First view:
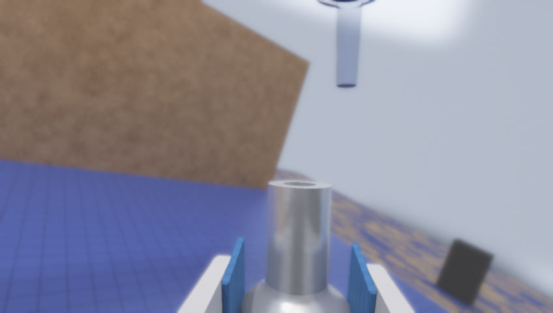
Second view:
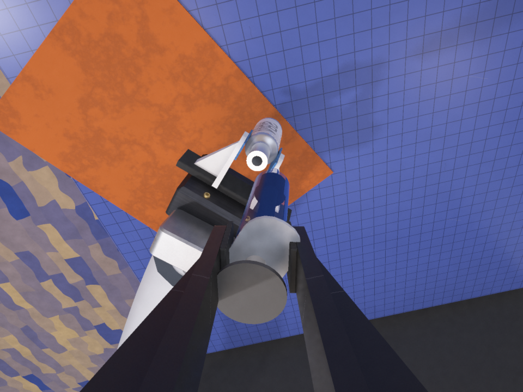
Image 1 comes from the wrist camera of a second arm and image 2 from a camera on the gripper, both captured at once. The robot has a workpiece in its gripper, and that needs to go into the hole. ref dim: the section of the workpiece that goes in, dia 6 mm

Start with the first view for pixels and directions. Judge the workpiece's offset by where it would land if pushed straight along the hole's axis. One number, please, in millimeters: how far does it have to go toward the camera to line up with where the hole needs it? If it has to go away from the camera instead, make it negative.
+8.8 mm
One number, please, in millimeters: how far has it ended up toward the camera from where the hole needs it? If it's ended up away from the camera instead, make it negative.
-8.8 mm
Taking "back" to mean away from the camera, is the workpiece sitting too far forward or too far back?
too far back
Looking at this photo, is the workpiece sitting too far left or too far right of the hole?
It's sitting too far right.
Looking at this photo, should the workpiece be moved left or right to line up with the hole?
It should be moved left.
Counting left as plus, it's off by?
-9.6 mm
